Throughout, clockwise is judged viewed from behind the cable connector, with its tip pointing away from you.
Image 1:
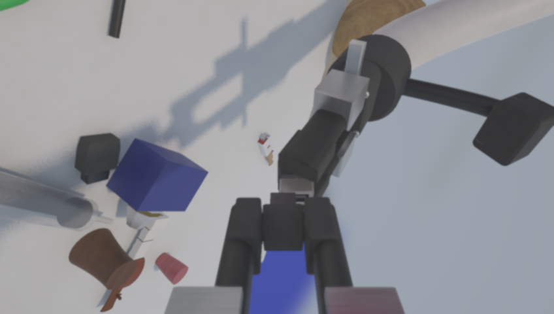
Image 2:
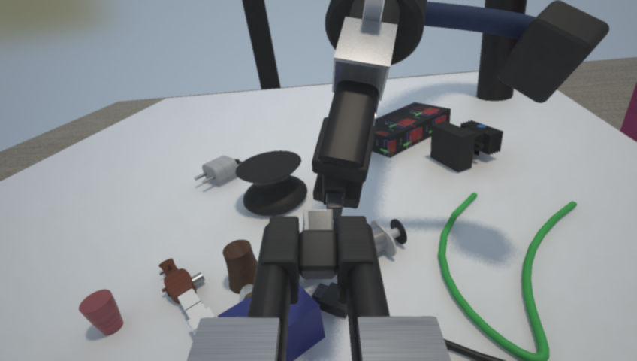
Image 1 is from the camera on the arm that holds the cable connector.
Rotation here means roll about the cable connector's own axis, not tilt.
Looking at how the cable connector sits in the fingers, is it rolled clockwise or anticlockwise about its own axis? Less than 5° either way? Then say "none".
none
